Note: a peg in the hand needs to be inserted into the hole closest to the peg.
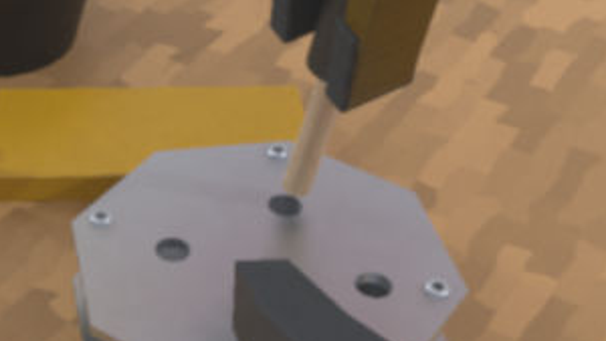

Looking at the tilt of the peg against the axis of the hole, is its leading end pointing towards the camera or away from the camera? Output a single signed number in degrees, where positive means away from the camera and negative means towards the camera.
+3

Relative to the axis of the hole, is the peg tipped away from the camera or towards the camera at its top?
Towards

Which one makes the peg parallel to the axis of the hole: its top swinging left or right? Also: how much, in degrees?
Left, 7 degrees

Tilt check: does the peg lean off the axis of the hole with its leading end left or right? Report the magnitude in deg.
Left, 7 degrees
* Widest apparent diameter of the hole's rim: 35 px
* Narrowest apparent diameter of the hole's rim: 22 px
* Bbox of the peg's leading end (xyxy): [282, 176, 310, 196]
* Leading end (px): (296, 186)
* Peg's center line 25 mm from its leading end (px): (320, 117)

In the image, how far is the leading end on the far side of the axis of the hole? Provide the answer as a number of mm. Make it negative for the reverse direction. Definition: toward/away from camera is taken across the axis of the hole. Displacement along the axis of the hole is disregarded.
+1
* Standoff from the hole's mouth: 7 mm
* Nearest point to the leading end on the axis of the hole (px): (287, 187)
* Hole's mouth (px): (285, 205)
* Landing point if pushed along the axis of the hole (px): (293, 204)
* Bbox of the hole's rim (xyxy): [267, 194, 302, 216]
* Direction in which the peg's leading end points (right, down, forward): [-0.08, 0.65, 0.75]
